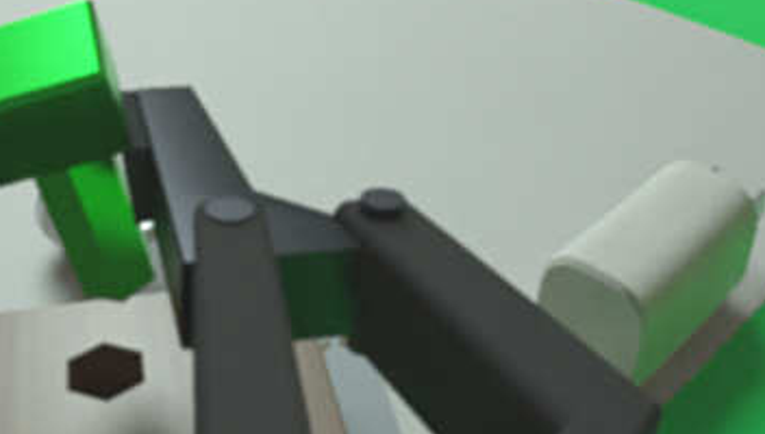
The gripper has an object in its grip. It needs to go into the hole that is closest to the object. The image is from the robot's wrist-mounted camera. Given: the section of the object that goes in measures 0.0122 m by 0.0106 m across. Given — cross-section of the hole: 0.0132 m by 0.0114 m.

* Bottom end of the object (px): (118, 272)
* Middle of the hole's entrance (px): (105, 371)
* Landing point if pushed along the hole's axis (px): (129, 354)
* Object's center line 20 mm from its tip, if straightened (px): (101, 155)
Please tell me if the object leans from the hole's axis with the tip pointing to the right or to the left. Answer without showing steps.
Right
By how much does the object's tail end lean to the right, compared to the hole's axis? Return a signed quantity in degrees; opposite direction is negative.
-9
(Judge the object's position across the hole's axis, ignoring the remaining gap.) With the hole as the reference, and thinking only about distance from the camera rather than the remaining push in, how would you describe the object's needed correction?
Closer to the camera
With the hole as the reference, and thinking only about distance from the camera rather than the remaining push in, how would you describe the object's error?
Further from the camera than the target
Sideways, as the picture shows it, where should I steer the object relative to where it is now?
Further left
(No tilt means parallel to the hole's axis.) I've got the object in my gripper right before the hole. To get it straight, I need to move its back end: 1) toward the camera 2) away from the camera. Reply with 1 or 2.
2
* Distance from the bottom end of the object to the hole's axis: 5 mm
